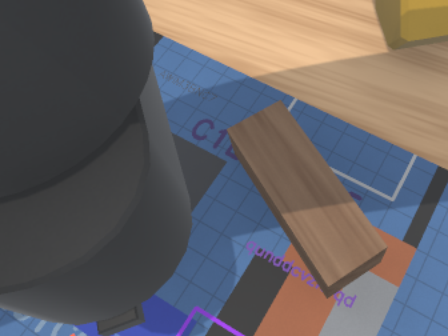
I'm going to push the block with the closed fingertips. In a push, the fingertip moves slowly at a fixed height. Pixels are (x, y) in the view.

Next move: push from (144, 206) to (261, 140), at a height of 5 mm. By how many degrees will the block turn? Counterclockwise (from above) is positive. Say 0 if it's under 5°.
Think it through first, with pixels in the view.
In the view, it goes mostly right.
The center of mass is at (302, 195). Projected to the push's height, it's at (303, 201).
The push's line passes above the center of mass.
Pushing right, above the center of mass, turns it clockwise.
Answer: -24
